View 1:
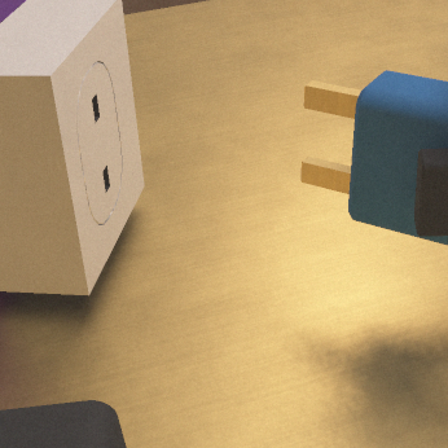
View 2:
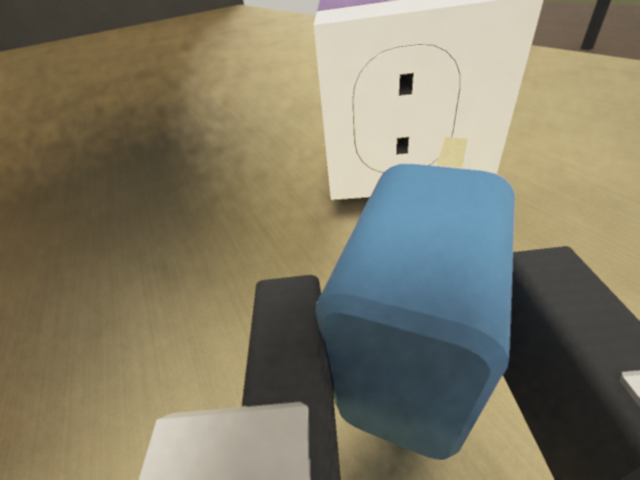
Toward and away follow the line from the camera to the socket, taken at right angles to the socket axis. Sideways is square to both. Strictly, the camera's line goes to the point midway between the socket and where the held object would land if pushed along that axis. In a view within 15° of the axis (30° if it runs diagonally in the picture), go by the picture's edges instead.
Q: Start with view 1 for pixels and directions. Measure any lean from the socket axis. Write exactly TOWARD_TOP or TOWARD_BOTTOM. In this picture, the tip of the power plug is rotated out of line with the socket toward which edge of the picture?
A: TOWARD_TOP
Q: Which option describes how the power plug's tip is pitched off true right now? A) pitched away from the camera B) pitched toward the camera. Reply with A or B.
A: A
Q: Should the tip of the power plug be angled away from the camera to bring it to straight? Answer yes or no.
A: no
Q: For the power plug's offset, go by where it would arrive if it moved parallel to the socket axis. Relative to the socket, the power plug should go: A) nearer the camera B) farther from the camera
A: B
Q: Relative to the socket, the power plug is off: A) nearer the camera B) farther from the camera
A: A
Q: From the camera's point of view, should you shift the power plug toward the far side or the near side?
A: The far side
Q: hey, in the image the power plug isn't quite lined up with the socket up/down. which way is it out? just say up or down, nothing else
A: up
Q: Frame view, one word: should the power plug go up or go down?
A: down
